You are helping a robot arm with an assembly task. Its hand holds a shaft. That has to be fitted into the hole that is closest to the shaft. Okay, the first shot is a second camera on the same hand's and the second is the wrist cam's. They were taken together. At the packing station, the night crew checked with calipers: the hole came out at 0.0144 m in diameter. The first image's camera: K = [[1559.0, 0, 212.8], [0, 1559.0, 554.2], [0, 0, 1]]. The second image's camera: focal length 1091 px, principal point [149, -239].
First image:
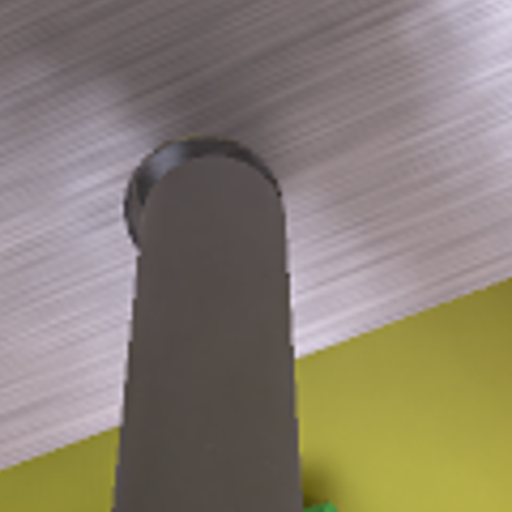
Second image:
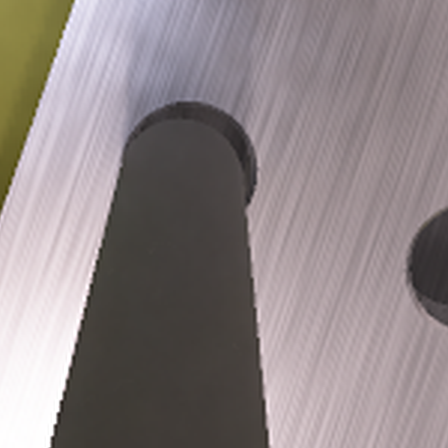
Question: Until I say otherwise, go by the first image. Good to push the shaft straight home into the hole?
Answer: No. Swing the shaft's rear end 3° closer to the camera, pivoting on its tip. Shift the shaft 1 mm left. Then guide it straight in.
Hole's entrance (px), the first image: [203, 211]
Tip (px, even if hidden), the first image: [213, 215]
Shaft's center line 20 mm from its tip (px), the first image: [211, 317]
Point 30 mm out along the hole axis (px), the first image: [190, 355]
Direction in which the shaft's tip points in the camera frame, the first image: [0.01, -0.62, 0.79]
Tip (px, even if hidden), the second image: [181, 177]
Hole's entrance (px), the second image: [188, 170]
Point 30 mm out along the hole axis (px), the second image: [201, 289]
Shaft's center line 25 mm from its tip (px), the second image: [174, 267]
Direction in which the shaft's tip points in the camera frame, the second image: [0.05, 0.05, 1.00]
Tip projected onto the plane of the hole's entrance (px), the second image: [181, 175]
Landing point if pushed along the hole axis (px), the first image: [213, 213]
